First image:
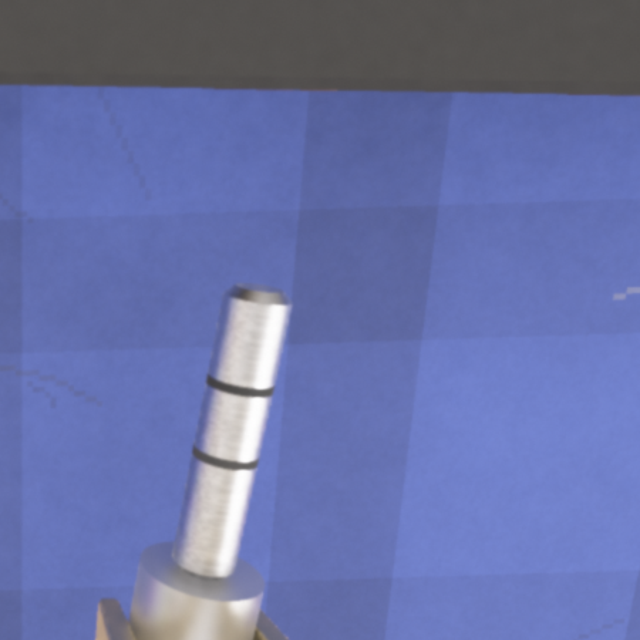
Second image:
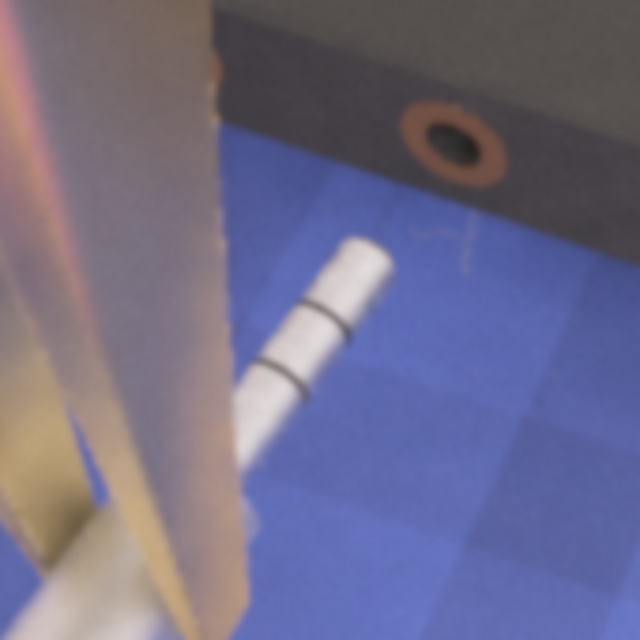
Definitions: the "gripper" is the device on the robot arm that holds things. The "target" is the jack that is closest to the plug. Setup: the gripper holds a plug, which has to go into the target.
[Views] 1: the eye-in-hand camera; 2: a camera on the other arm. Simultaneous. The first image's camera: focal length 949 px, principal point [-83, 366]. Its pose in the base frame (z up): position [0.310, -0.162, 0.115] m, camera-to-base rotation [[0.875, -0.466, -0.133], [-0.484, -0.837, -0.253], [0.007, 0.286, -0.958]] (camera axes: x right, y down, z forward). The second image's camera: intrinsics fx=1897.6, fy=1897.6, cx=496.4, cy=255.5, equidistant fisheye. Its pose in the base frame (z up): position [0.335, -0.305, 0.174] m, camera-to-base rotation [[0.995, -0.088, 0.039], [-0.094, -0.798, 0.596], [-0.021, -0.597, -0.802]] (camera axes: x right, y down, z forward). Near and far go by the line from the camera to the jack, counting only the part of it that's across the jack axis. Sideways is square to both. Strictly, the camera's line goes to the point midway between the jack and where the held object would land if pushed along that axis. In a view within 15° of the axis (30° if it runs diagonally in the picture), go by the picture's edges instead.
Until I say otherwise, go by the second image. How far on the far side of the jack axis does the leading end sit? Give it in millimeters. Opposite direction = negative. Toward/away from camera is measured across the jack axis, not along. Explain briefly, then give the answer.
The second image: leading end at [373, 255], jack at [453, 144]
The first image: leading end at [259, 287], jack at [269, 89]
Let g be the gap along the axis, d the offset away from the second image's camera, and s the offset to the right in the second image
s ≈ -1.1 mm
In the second image it looks 13.2 mm out along the axis: 0.82 g + 0.57 d = 13.2
In the first image it looks 18.1 mm out along the axis: 1.0 g = 18.1
Solving: g = 18.1 mm, d = -2.9 mm
Final answer: -2.9
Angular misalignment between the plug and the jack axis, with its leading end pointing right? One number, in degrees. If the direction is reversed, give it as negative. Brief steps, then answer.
Leading end at [373, 255]
30 mm back along its center line: [200, 490]
If it were straight, that would be at [224, 502]
The difference has a component of 26.4 px left
At about 11.13 px/mm, that's 26.4 / 11.13 = 2.4 mm
Its back end leans asin(2.4 / 30) = 5° that way, so its leading end points right
Final answer: 5
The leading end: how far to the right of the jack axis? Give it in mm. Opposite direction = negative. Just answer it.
-1.1
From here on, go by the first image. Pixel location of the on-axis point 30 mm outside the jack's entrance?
[234, 396]
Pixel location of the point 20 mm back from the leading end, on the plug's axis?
[219, 481]
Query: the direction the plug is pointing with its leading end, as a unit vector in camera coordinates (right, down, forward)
[0.10, -0.95, -0.28]
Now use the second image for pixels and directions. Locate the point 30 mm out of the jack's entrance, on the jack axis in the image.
[319, 366]
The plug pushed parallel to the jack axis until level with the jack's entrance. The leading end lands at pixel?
[453, 125]
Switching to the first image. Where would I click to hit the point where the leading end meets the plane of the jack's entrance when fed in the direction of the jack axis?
[283, 89]
